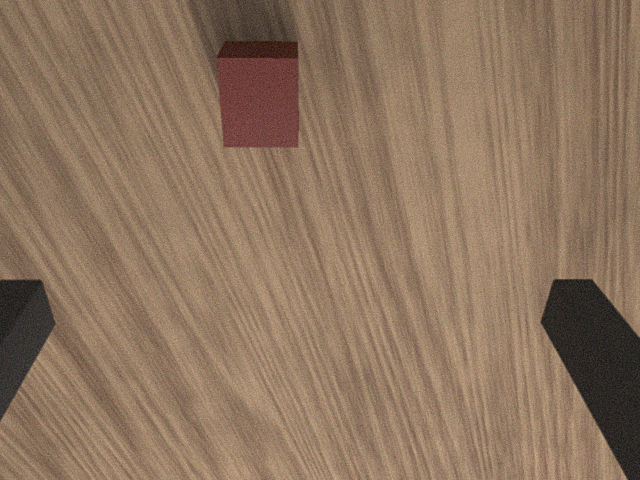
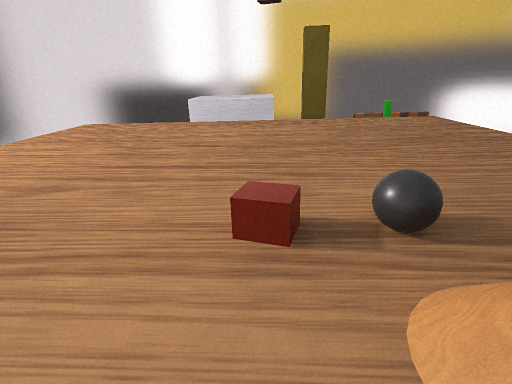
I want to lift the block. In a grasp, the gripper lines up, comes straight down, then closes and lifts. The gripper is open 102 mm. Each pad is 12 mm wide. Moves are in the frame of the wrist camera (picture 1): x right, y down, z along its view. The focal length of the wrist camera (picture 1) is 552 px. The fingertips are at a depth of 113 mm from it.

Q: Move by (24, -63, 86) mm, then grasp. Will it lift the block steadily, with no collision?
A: No.
